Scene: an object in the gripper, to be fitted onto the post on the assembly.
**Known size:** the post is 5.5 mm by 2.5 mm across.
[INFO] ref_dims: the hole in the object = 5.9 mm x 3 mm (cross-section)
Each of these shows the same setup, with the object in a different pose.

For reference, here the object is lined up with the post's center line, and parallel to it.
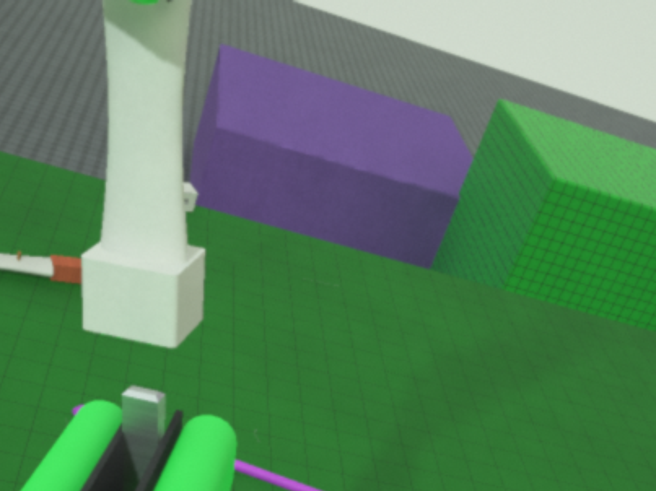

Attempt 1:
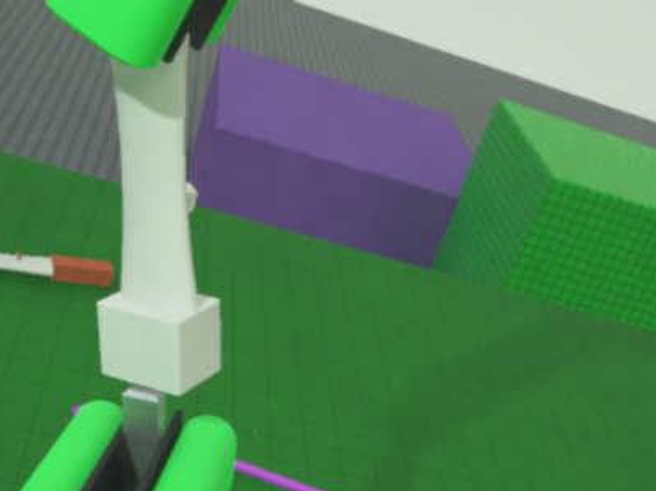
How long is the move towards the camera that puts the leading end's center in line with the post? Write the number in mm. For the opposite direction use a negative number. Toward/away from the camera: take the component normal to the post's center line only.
-0.9

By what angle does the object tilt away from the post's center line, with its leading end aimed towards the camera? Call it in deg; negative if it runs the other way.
3
